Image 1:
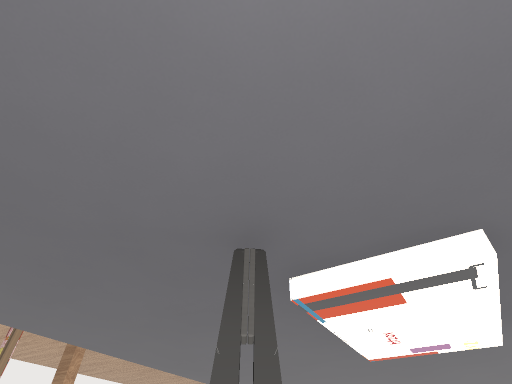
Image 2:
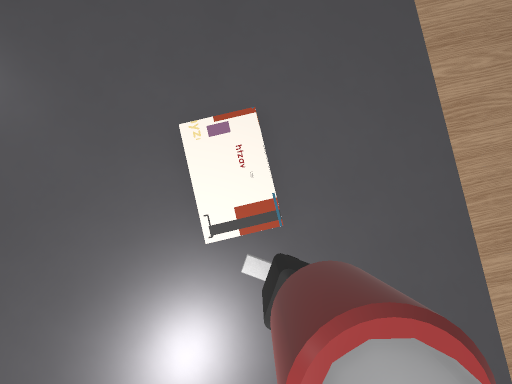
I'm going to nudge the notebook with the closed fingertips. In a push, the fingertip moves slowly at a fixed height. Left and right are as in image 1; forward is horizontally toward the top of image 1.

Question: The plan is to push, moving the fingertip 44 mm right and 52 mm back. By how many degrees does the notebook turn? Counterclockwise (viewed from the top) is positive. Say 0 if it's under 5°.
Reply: 9
